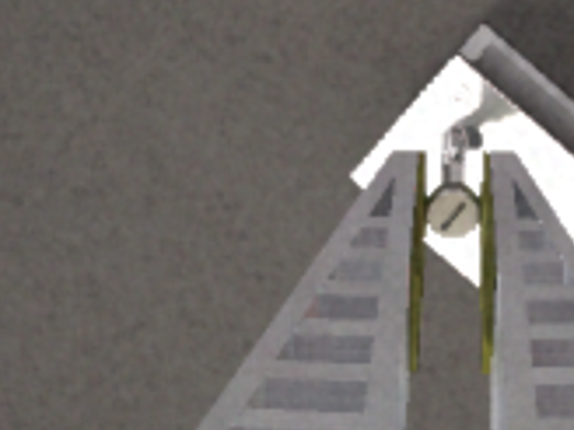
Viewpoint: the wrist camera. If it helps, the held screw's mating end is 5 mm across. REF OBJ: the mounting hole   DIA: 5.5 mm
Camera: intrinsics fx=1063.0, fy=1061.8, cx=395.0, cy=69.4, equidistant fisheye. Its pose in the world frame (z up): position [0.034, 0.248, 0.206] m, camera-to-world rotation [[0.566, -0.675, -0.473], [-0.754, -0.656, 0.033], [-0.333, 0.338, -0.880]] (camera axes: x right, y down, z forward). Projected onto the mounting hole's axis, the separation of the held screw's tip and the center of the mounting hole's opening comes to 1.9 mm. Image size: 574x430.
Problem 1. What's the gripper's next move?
Swing the held screw's tail end 16 degrees to the left, pivoting on its tip. Move the held screw 3.0 mm to the right and 1.2 mm toward the bottom of the picture. Then slide it straight in.

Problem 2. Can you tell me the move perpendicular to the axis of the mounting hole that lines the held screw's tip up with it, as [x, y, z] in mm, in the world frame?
[0.8, -3.1, 0.0]

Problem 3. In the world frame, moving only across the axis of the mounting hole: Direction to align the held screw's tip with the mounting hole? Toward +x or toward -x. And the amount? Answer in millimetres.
0.8 mm +x

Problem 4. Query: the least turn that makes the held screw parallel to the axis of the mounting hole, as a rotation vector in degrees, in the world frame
[-13, -10, 0]
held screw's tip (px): (453, 135)
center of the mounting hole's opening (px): (470, 139)
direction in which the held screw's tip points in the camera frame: [0.05, -0.36, 0.93]
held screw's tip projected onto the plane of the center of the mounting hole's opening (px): (456, 131)
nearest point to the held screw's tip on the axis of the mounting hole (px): (468, 143)
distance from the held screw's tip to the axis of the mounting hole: 3.2 mm
